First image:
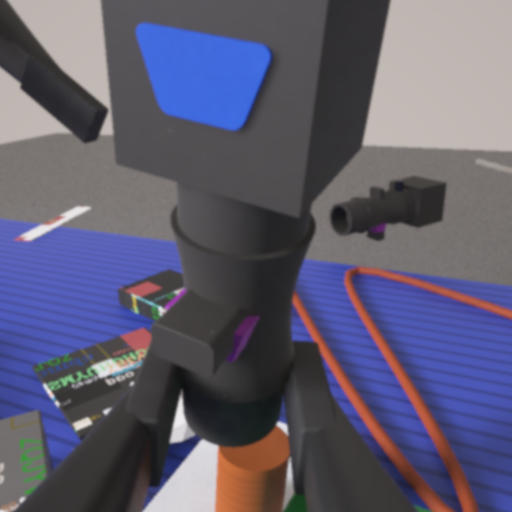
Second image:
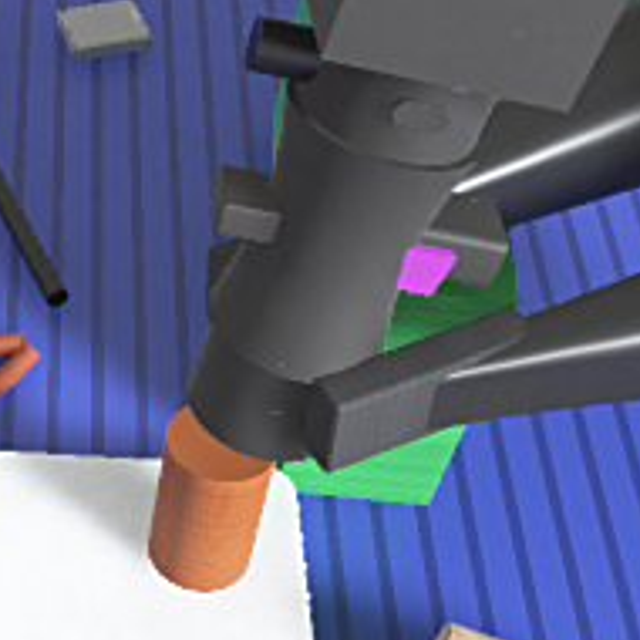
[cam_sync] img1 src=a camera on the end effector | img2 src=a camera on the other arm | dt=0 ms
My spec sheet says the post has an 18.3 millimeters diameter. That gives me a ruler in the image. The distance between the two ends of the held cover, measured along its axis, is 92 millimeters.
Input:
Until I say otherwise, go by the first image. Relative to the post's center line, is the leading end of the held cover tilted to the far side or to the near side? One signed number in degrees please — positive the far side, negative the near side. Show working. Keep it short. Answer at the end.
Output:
If it were straight, the held cover would be seen about 50° from end-on
It's seen about 40° from end-on
Its rear end leans 50 - 40 = 10° to the near side, so its leading end points to the far side
So: 10
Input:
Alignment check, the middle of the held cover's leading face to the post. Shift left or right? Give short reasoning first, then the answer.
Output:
Leading end at [232, 406], post at [254, 443]
Gap along the axis ≈ 12.2 mm
Pushed straight on, it lands at [229, 445]
Its miss has a component of 24.5 px left
Scale that way ≈ 4.0 px/mm
Offset = 24.5 / 4.0 = 6.1 mm
So: right
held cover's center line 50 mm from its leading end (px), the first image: [243, 225]
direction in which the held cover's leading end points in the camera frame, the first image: [-0.06, 0.81, 0.59]
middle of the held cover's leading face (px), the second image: [259, 410]
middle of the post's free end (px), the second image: [222, 440]
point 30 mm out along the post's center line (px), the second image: [252, 298]
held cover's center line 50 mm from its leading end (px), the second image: [381, 123]
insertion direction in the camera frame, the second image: [-0.05, 0.66, 0.75]
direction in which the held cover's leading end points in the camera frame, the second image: [-0.21, 0.69, 0.69]
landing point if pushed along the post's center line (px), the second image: [247, 464]
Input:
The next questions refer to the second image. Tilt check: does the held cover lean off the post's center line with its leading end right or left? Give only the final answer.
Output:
left
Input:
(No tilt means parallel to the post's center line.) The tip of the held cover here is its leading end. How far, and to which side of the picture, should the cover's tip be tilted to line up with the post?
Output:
8° to the right
